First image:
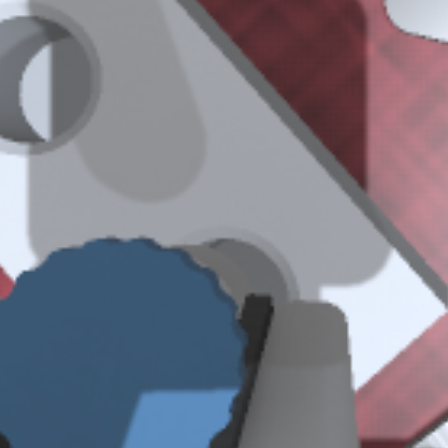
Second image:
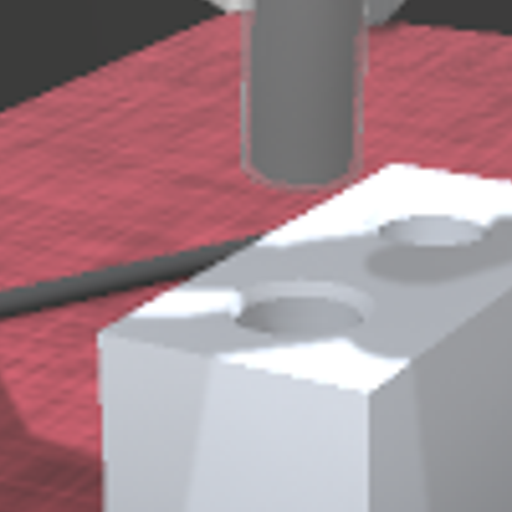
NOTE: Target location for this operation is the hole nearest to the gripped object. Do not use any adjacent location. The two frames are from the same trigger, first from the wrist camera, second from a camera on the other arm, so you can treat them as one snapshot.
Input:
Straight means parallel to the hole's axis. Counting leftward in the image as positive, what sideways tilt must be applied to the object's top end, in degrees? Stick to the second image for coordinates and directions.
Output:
2°
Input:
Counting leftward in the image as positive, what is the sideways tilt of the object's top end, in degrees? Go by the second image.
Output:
-2°
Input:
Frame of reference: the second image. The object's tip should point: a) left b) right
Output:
b
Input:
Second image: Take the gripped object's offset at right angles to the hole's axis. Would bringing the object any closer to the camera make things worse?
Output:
No
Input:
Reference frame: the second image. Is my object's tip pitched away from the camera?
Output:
Yes.
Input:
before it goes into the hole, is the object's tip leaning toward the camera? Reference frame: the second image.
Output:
no
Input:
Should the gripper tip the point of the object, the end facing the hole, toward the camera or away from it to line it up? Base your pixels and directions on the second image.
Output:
Toward the camera
